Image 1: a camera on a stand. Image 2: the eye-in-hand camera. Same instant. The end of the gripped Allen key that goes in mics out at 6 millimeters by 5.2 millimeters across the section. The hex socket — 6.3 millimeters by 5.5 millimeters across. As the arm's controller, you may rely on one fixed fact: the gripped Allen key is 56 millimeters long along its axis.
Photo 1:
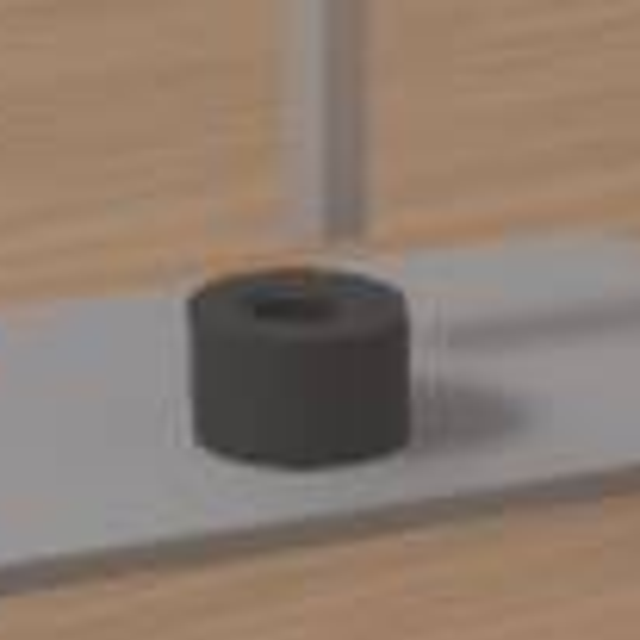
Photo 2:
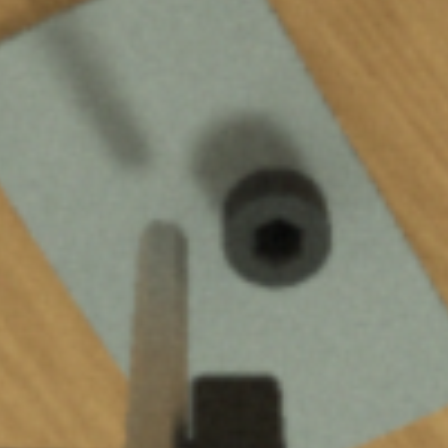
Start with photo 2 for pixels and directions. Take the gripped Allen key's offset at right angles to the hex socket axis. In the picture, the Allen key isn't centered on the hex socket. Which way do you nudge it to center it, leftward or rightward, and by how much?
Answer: Rightward, 13.7 mm

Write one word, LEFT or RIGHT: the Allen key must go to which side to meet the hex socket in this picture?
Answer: RIGHT

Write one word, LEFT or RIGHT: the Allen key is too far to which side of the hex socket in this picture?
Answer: LEFT

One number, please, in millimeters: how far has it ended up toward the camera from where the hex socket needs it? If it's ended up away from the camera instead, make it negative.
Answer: +0.9 mm

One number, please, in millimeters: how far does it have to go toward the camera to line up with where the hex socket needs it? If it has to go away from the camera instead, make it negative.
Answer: -0.9 mm
